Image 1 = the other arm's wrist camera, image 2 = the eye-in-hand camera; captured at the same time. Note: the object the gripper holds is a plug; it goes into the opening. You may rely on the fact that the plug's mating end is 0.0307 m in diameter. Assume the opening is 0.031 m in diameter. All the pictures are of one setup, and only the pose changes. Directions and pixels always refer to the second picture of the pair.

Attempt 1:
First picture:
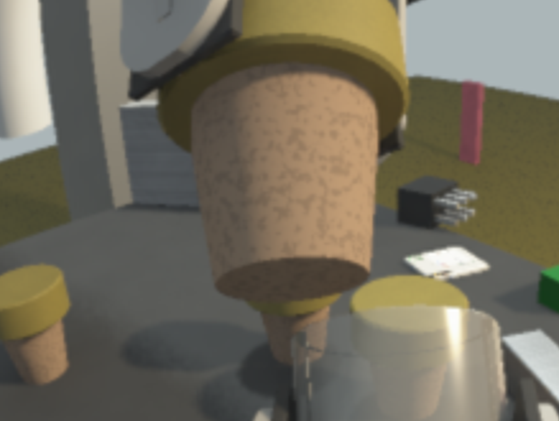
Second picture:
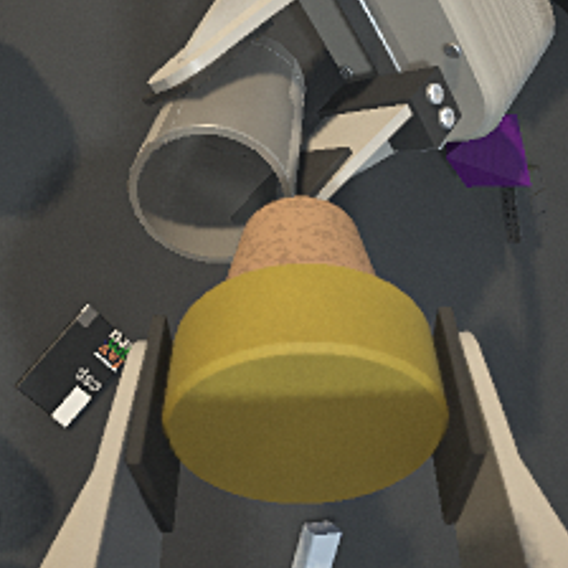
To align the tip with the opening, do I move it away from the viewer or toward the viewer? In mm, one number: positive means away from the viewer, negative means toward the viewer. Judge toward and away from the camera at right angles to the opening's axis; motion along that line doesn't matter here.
-3

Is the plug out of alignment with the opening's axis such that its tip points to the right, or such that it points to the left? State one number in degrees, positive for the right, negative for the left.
-4

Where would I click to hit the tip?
(300, 245)

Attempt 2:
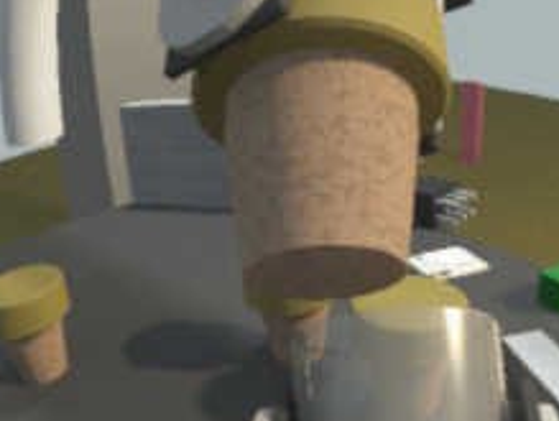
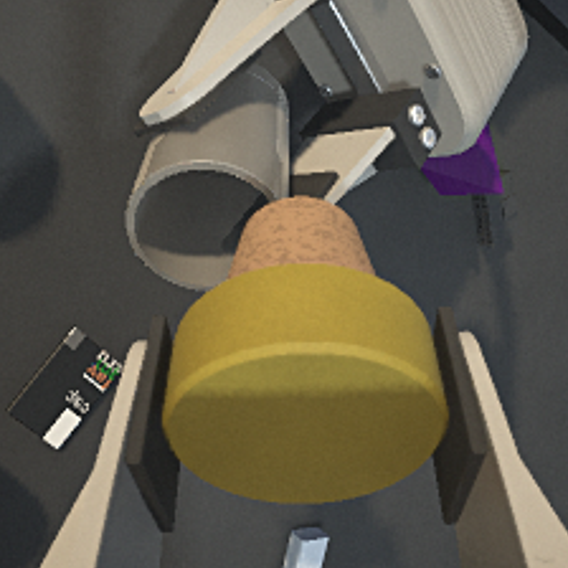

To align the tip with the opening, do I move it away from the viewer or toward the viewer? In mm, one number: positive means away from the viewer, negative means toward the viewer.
2

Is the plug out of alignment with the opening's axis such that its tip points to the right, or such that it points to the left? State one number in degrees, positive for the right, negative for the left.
0

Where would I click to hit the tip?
(300, 245)

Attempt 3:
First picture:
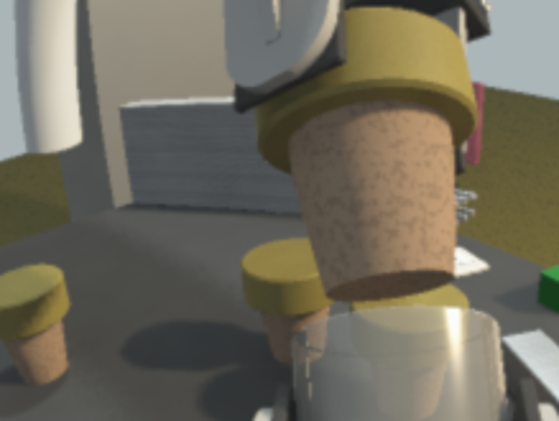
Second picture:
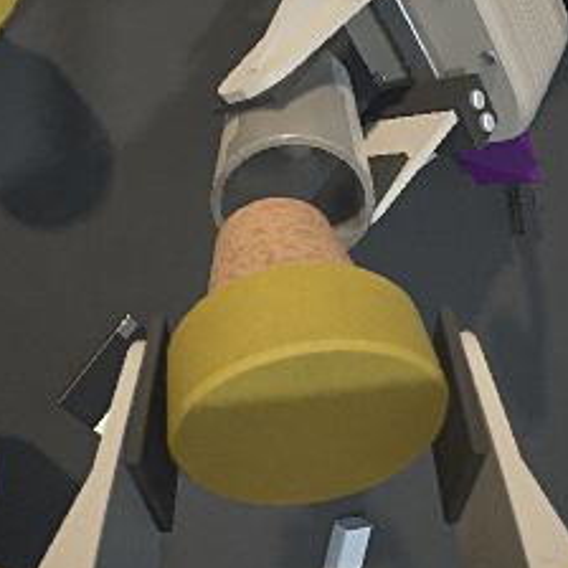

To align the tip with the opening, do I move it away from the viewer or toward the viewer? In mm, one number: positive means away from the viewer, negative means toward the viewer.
-3

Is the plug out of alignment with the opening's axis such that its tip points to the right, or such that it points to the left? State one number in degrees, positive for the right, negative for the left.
-8

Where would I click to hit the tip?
(274, 246)
